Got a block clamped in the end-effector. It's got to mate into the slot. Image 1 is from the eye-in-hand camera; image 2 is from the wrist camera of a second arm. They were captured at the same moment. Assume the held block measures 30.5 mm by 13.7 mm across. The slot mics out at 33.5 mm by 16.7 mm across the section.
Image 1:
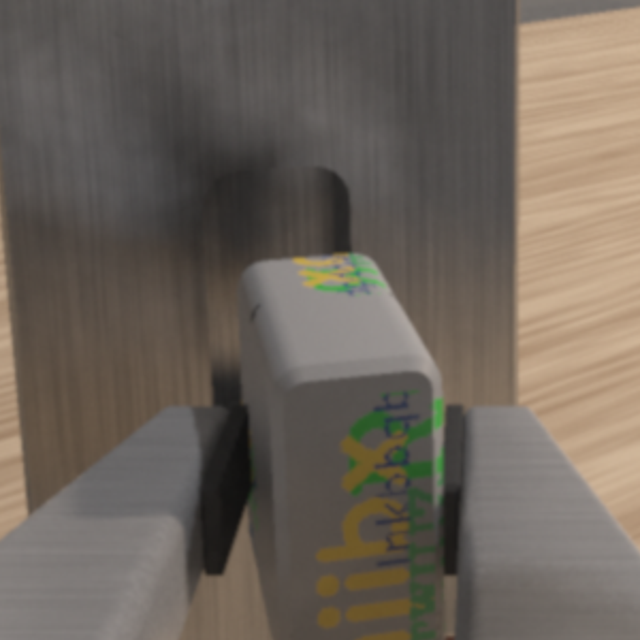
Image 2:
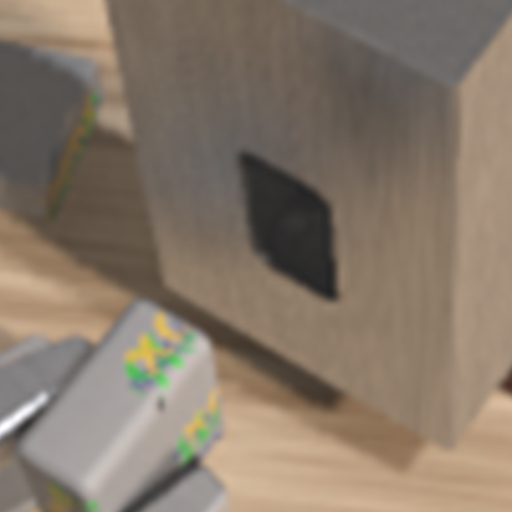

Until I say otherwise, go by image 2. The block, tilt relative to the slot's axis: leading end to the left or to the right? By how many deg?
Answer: Left, 0.2 degrees
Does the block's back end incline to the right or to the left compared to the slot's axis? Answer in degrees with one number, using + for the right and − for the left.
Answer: 0.2
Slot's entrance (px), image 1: (281, 308)
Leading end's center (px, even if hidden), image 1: (312, 402)
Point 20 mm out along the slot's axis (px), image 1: (304, 375)
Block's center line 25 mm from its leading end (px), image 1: (355, 522)
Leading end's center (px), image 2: (183, 363)
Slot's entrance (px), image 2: (289, 230)
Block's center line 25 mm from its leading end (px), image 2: (79, 496)
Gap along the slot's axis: 27 mm
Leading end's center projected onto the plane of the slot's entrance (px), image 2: (289, 230)
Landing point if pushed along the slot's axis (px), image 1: (280, 310)
